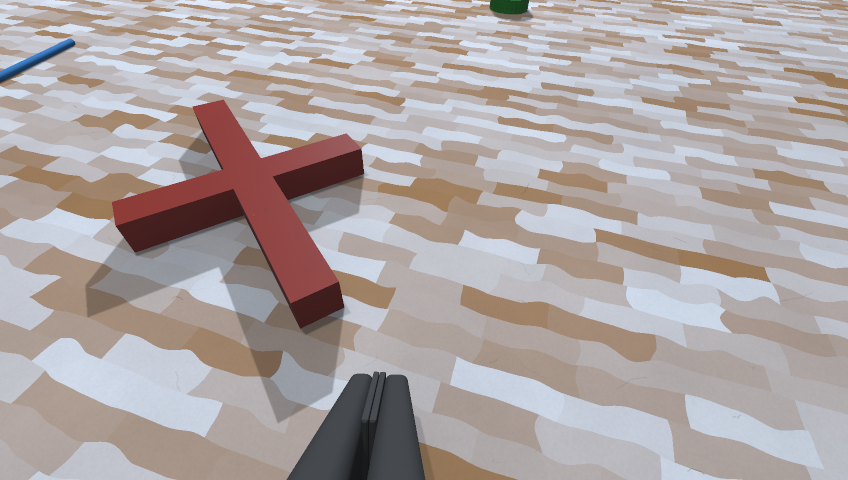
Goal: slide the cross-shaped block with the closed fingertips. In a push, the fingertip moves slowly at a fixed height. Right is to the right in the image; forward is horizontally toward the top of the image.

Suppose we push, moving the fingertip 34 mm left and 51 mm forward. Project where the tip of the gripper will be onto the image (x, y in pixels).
[292, 253]

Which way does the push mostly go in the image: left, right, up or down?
up

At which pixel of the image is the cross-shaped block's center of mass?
[252, 186]

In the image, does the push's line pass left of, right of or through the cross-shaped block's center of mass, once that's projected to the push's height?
Through it

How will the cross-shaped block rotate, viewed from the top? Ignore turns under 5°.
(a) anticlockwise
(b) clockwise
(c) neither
c

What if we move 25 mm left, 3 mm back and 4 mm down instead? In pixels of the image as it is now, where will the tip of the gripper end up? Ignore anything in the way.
[279, 421]

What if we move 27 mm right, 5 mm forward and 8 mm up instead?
[491, 372]

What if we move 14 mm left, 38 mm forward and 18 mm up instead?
[338, 246]
